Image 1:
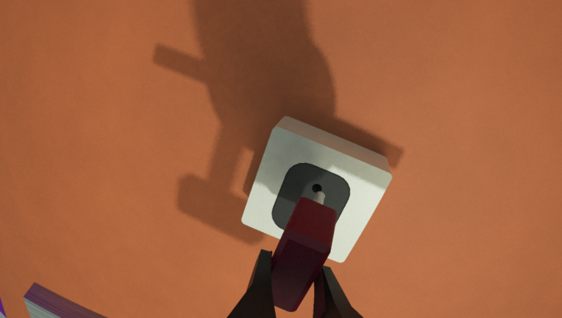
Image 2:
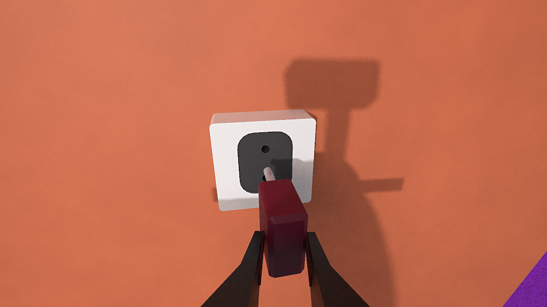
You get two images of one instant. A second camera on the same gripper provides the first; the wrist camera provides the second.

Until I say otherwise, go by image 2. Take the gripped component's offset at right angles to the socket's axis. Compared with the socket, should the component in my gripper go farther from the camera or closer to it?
It should go closer to the camera.

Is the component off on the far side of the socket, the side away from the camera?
Yes

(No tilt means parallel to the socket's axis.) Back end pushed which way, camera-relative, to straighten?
Toward the camera.

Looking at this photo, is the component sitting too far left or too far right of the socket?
It's sitting too far left.

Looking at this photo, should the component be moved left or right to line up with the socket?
It should be moved right.

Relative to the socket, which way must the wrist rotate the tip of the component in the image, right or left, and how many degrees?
Right, 2 degrees

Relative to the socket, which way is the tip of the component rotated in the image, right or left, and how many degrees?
Left, 2 degrees

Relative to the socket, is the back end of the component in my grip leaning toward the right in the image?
Yes
